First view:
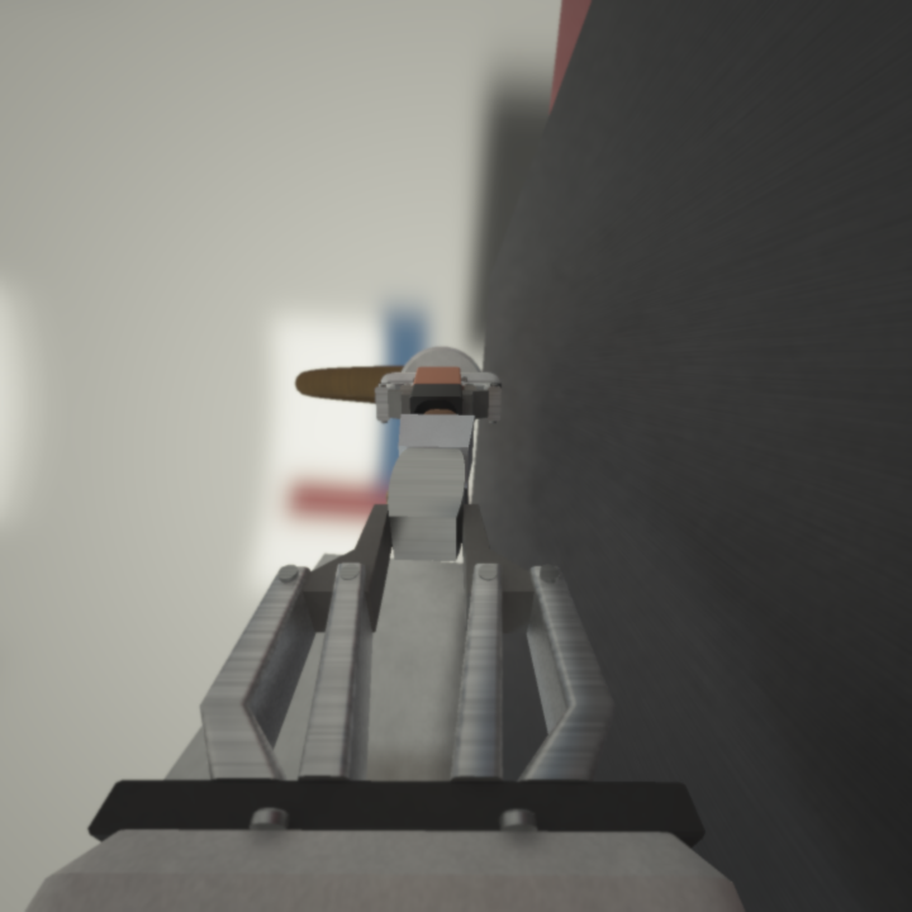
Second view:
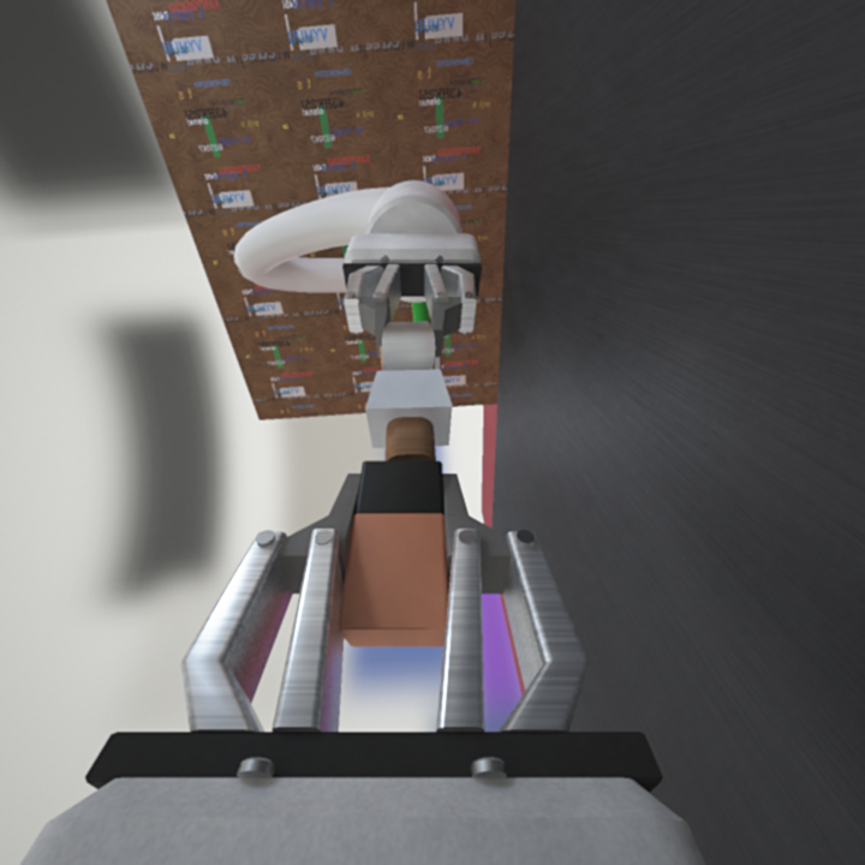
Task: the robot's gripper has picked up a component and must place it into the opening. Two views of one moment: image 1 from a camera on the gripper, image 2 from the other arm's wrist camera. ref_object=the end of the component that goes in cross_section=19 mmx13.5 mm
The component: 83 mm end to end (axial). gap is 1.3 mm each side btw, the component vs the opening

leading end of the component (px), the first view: [440, 421]
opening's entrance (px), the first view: [436, 416]
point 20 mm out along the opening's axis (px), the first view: [434, 434]
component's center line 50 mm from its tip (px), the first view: [432, 478]
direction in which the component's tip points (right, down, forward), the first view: [0.04, -0.51, 0.86]
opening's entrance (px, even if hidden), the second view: [403, 478]
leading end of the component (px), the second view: [410, 464]
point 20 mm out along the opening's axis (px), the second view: [405, 436]
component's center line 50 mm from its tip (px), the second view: [409, 377]
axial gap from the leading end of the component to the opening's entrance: 6.1 mm
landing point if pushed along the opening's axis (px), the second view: [409, 478]
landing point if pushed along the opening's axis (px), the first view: [440, 416]
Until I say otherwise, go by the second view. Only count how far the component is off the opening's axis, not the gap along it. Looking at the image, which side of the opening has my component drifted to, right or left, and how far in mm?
Right, 2.2 mm
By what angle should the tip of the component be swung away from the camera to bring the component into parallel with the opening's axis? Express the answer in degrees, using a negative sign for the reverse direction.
0
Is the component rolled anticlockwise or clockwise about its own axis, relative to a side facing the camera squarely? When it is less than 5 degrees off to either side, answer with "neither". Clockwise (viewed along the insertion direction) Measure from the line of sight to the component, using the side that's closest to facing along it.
neither
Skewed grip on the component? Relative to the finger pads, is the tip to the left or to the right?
right
